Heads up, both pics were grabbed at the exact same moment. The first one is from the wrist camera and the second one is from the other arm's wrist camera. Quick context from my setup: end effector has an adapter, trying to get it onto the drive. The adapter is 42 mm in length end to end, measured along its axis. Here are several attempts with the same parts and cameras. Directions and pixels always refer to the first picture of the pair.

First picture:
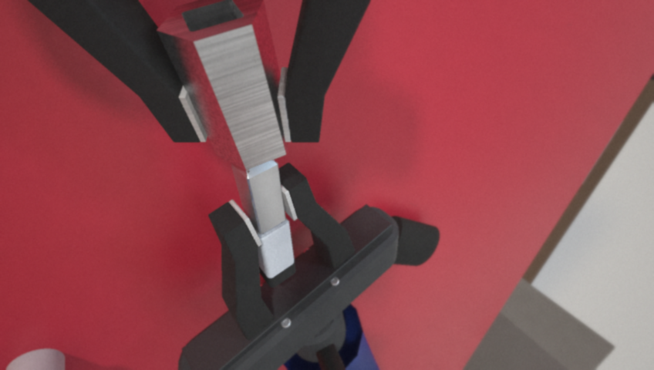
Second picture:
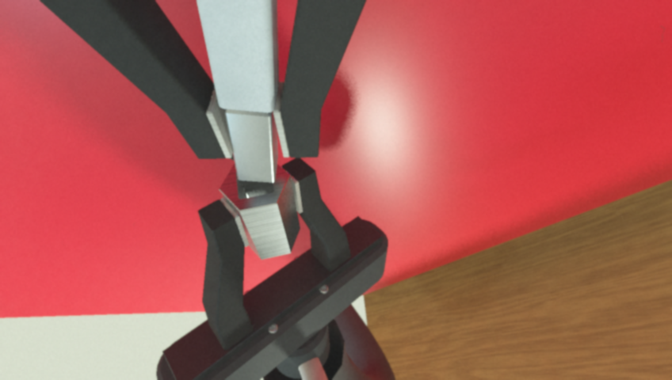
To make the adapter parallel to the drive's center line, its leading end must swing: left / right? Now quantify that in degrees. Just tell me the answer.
Left, 6 degrees

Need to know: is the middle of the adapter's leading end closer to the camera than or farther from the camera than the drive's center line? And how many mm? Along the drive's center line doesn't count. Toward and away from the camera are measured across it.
0 mm

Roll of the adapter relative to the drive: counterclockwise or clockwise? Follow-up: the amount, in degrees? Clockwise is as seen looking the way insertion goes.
Clockwise, 14 degrees

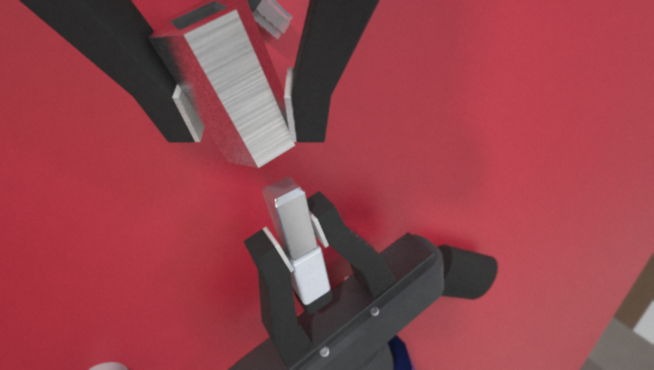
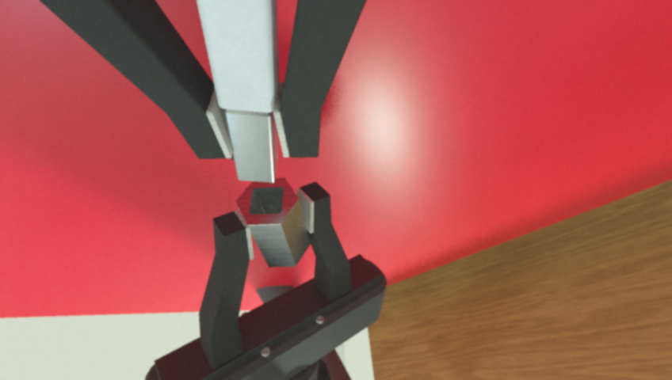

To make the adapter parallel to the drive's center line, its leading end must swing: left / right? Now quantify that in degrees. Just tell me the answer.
Left, 9 degrees

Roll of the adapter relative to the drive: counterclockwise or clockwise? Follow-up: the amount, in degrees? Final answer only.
Clockwise, 1 degree

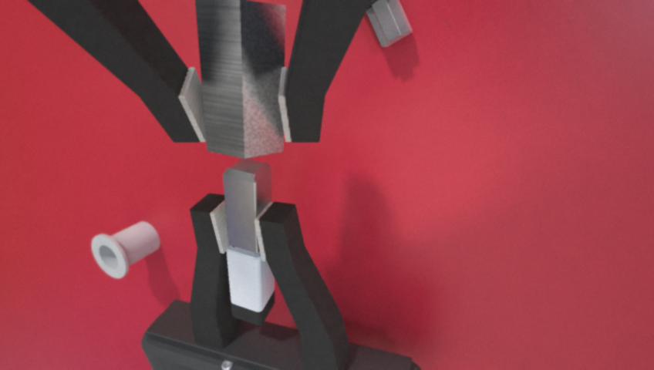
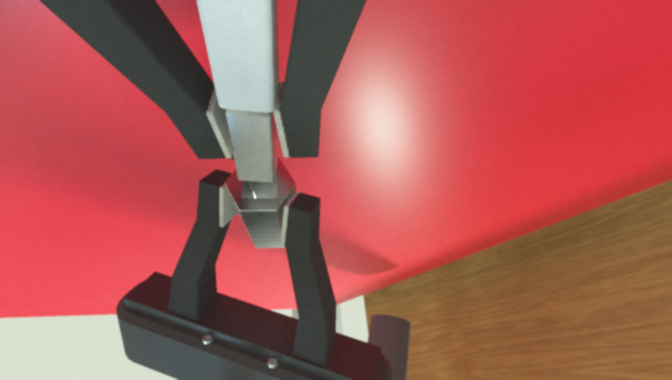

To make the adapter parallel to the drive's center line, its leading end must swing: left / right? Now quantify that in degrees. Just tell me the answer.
Right, 1 degree

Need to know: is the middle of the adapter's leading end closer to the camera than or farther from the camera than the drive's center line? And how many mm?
0 mm

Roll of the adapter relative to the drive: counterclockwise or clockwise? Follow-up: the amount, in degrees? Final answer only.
Clockwise, 3 degrees

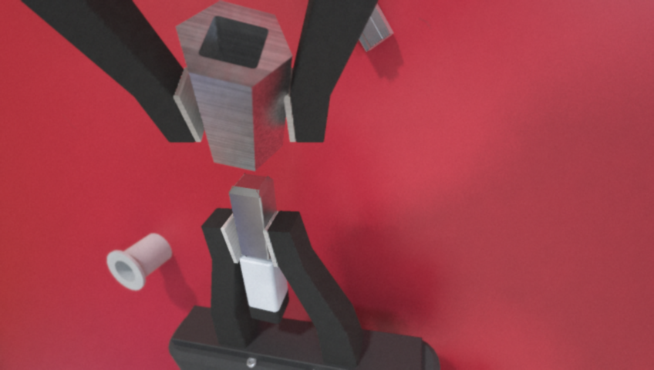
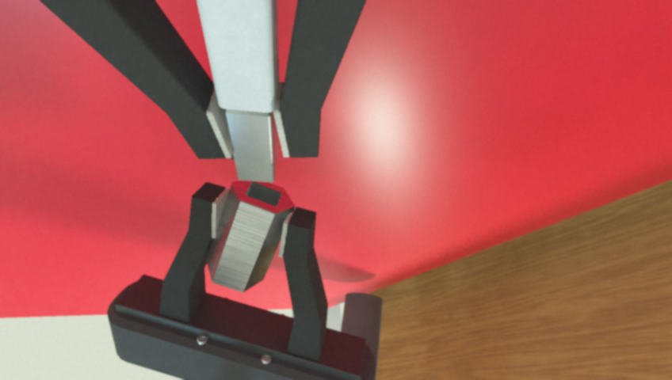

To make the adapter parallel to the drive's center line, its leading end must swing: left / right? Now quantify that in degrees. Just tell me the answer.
Right, 2 degrees

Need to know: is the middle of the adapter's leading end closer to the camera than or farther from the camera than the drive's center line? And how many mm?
Farther, 2 mm

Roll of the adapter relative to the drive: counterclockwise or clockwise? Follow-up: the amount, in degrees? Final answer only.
Counterclockwise, 8 degrees
